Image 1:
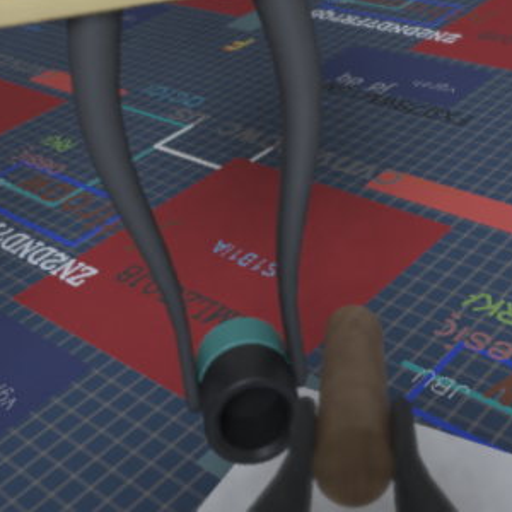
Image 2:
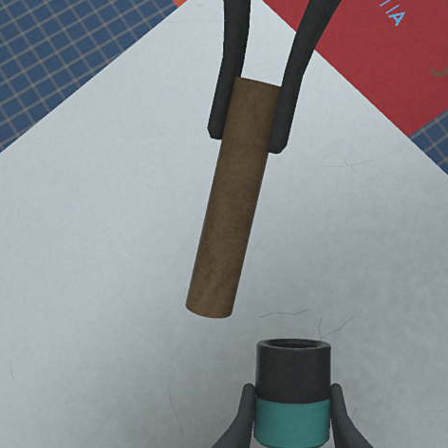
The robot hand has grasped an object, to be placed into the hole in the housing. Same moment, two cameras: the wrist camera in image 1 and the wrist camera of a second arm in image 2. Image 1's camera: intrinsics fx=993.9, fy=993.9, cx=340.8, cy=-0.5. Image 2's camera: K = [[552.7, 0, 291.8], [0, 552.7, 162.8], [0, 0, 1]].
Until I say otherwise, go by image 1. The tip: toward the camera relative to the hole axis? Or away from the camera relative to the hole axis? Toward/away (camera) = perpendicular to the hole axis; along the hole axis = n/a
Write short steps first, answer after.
Image 1: tip at (353, 334), hole at (255, 423)
Image 2: tip at (208, 308), hole at (293, 343)
Let g be the gap along the axis, d the offset away from image 1's camera, and s the offset to the right in image 1
s ≈ 23.1 mm
In image 1 it looks -10.1 mm out along the axis: 0.6 g + 0.8 d - 0.07 s = -10.1
In image 2 it looks 7.2 mm out along the axis: 0.99 g + 0.14 d - 0.02 s = 7.2
Solving: g = 10.3 mm, d = -18.4 mm
Answer: toward

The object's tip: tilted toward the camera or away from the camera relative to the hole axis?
away
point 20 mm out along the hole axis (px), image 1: (270, 492)
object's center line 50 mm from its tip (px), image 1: (353, 456)
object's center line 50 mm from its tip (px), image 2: (256, 95)
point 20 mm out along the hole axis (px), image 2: (295, 266)
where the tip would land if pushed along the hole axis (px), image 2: (206, 355)
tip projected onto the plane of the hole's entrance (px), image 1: (341, 305)

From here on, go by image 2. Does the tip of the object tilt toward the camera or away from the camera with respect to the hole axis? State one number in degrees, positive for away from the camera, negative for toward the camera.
16

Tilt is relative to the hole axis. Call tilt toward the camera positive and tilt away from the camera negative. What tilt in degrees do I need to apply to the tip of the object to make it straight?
+16°

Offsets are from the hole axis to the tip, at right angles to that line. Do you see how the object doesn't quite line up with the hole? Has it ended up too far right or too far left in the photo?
It's ended up too far left.

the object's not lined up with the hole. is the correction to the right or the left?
to the right
